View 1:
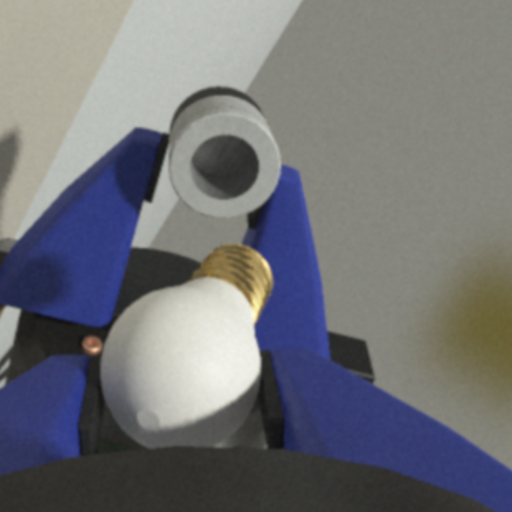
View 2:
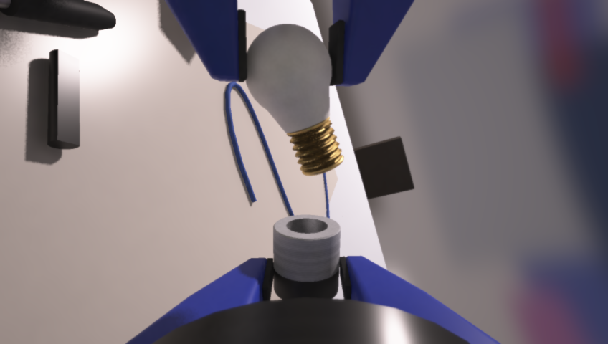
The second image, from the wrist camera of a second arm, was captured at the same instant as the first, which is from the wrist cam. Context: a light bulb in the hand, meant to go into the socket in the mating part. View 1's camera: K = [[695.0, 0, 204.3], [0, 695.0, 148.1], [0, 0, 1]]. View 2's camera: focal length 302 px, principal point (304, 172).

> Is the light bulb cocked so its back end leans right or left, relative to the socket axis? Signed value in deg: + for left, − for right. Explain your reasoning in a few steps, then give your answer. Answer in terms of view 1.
Leading end at (238, 274)
30 mm back along its center line: (179, 370)
If it were straight, that would be at (256, 375)
The difference has a component of 75.6 px left
At about 6.7 px/mm, that's 75.6 / 6.7 = 11.3 mm
Its back end leans asin(11.3 / 30) = 22° that way, so its leading end points right
Answer: +22
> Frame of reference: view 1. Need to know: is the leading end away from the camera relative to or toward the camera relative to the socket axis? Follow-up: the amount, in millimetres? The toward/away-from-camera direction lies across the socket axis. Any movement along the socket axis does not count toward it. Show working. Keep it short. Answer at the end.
View 1: leading end at (238, 274), socket at (224, 167)
View 2: leading end at (323, 166), socket at (306, 225)
Let g be the gap along the axis, d the offset away from view 1's camera, and s the offset to the right in view 1
s ≈ -1.2 mm
In view 1 it looks 20.4 mm out along the axis: 0.36 g + 0.93 d + 0.01 s = 20.4
In view 2 it looks 17.9 mm out along the axis: 0.93 g - 0.32 d + 0.16 s = 17.9
Solving: g = 23.8 mm, d = 12.7 mm
Answer: away, 12.7 mm
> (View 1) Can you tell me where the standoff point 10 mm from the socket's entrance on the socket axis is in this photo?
(228, 185)
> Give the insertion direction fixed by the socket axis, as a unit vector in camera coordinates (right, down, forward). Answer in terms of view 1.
[-0.04, -0.32, 0.95]
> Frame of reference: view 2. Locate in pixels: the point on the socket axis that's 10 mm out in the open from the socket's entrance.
(307, 198)
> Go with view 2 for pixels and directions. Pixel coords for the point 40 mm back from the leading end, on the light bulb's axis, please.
(273, 32)
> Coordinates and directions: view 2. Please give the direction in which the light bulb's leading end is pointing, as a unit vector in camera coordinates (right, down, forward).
[0.35, 0.89, 0.29]
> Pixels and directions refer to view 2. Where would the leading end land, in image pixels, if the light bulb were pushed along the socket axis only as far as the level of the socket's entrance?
(321, 239)
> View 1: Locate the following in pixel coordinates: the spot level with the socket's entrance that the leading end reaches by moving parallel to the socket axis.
(229, 221)
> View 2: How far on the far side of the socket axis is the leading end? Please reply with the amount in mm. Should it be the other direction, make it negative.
-11.8
